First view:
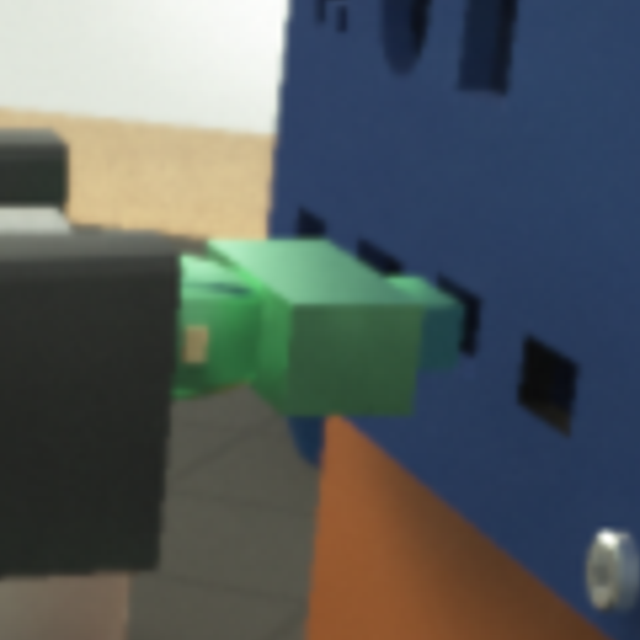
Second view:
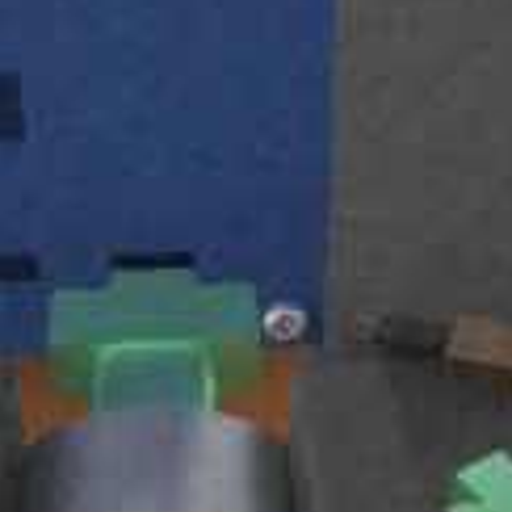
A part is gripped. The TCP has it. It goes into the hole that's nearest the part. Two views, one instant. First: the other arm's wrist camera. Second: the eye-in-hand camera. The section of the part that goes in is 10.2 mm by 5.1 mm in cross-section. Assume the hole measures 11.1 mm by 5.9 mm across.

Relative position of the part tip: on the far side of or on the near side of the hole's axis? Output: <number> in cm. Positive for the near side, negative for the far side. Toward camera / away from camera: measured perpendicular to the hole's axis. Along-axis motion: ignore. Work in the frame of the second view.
+0.5
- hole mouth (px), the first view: (546, 384)
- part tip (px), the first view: (438, 323)
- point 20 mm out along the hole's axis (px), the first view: (303, 387)
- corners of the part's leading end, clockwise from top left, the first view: (420, 279), (463, 306), (456, 368), (414, 339)
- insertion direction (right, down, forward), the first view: [0.99, -0.03, 0.13]
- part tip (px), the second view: (155, 284)
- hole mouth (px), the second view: (153, 270)
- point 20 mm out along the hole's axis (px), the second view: (153, 370)
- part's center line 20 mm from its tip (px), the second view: (155, 395)
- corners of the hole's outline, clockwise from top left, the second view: (110, 254), (193, 251), (195, 286), (113, 289)
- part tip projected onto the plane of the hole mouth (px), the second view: (155, 240)
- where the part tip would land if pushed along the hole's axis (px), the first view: (557, 321)

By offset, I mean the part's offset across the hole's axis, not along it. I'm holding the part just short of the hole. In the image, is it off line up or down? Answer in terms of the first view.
up

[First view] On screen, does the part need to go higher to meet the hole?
No

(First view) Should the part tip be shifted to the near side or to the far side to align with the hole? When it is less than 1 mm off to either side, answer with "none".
far side

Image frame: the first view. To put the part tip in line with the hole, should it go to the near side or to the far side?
far side
